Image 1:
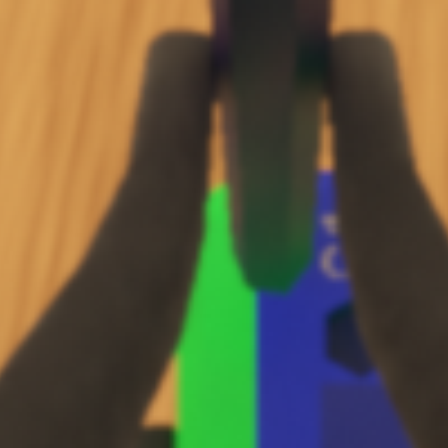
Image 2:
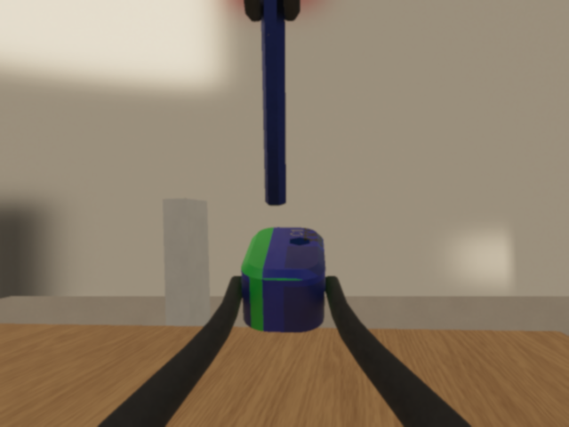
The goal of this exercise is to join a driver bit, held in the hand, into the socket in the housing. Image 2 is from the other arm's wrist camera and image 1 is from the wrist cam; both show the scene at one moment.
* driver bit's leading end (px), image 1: (271, 257)
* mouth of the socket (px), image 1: (360, 335)
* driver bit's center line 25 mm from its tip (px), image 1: (271, 178)
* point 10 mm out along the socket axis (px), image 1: (365, 313)
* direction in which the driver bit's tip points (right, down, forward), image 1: [0.00, 0.45, 0.89]
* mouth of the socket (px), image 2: (299, 241)
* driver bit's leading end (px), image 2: (275, 203)
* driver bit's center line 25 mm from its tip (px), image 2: (274, 112)
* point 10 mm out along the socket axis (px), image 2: (299, 206)
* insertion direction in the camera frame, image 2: [0.01, 0.95, 0.30]
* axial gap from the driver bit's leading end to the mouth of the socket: 10 mm
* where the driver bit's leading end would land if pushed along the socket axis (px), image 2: (276, 235)
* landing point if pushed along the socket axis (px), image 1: (271, 281)
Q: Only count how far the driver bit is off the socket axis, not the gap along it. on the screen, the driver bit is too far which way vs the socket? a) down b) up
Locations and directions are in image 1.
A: b
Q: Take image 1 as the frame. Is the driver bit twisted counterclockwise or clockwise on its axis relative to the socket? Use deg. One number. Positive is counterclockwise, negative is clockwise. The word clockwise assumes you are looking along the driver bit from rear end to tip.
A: 22
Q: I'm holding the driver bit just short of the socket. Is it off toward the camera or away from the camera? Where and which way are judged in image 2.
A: It's off away from the camera.
